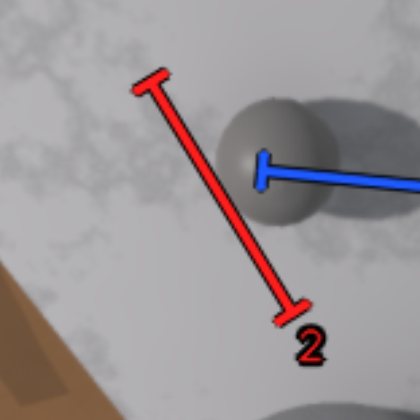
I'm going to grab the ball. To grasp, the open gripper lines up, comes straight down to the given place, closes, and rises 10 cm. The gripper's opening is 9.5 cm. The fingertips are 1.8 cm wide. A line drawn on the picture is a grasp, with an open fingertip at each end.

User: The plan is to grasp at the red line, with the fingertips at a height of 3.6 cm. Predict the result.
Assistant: It slips out as the fingers close.
